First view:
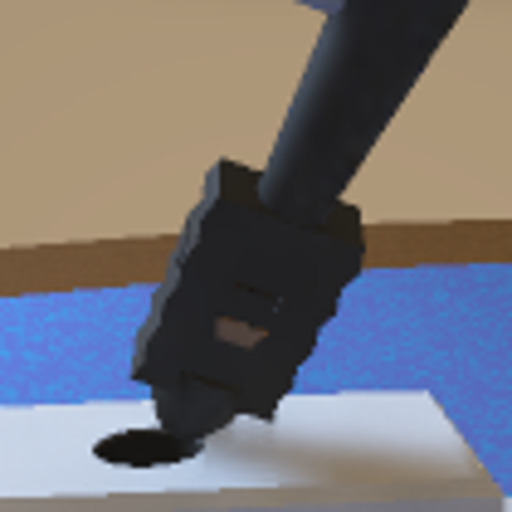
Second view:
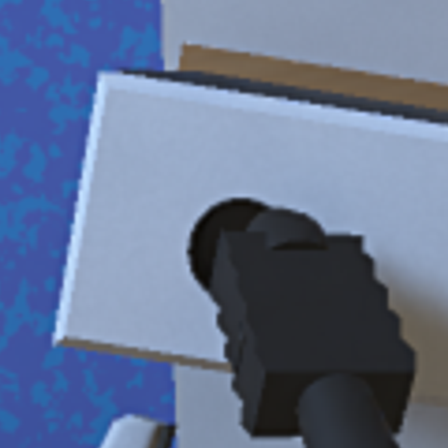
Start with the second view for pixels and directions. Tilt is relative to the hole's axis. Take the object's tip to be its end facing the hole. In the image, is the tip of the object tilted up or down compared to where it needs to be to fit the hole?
up
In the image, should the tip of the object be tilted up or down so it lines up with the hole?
down
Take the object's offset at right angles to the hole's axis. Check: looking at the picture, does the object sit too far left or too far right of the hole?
Too far right
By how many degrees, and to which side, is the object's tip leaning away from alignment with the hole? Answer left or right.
17.3 degrees, left
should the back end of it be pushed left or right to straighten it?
left
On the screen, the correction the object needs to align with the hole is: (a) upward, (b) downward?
(b) downward
